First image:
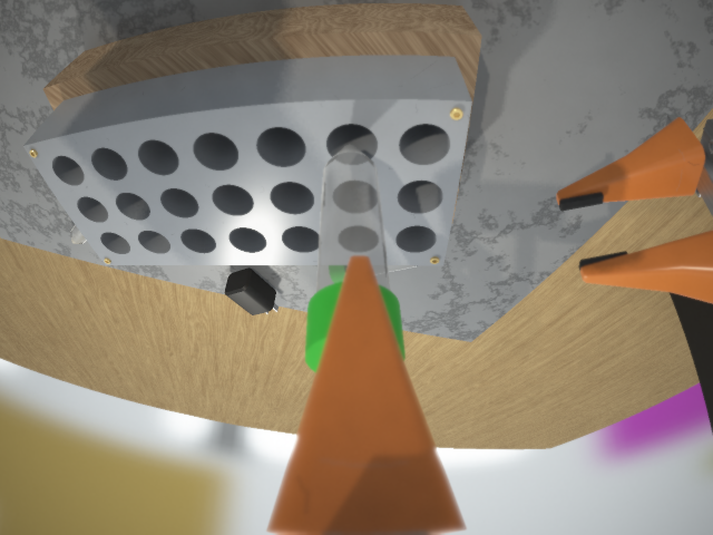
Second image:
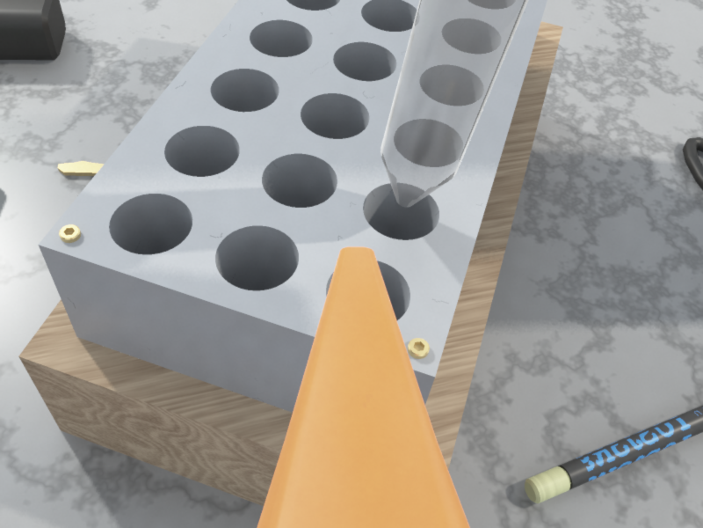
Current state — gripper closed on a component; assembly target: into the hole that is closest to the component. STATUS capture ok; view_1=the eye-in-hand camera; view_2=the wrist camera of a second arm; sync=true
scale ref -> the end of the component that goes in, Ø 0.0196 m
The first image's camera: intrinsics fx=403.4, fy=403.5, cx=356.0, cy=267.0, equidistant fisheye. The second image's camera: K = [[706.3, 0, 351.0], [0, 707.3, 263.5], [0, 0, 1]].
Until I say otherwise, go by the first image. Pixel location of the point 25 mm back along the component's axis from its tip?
[350, 187]

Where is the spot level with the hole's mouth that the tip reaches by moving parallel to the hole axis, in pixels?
[350, 144]

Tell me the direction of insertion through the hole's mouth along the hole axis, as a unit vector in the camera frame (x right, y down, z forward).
[0.04, -0.80, 0.60]

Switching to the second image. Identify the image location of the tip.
[405, 199]

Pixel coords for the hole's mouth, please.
[401, 210]

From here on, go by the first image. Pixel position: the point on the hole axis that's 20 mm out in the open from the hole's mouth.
[349, 177]

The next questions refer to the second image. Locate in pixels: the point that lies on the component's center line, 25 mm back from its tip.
[427, 135]

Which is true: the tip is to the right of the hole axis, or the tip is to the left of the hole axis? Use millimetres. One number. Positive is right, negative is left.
0.5

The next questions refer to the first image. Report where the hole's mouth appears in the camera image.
[351, 145]

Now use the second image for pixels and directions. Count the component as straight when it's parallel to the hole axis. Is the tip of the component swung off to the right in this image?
No.

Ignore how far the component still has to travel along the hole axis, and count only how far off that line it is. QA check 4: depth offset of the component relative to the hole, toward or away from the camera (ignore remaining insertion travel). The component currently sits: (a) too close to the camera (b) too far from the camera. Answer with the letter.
b

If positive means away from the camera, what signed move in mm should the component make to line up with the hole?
-0.7 mm

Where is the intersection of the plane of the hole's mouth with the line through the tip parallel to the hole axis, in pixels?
[403, 209]

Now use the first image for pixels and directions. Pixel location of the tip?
[349, 149]

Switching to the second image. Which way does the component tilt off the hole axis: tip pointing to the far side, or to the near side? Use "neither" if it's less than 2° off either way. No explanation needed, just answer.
far side

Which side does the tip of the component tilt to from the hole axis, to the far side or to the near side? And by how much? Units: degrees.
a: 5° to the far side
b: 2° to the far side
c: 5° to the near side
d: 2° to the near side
a

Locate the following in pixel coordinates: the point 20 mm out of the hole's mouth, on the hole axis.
[412, 155]
